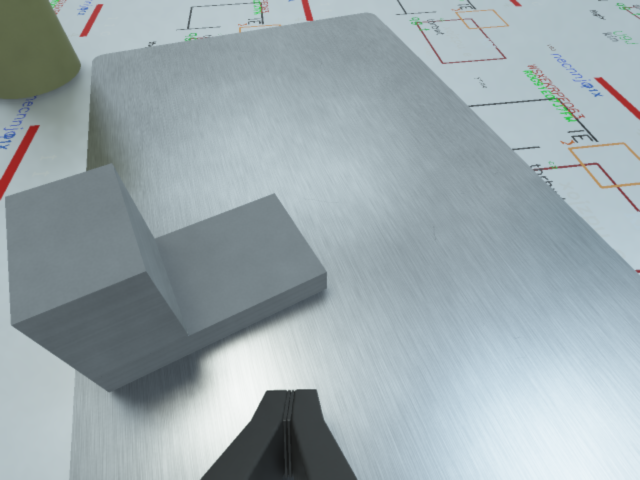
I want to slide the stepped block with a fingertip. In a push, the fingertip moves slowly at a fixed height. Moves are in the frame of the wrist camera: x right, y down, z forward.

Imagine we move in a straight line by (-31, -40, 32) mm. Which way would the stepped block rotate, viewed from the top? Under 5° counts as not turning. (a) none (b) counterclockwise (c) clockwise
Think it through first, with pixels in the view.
The push goes from (291, 414) to (221, 281).
In the view, it goes mostly up.
The center of mass is at (153, 274). Projected to the push's height, it's at (162, 289).
The push's line passes right of the center of mass.
Pushing up, right of the center of mass, turns it counterclockwise.
Answer: b
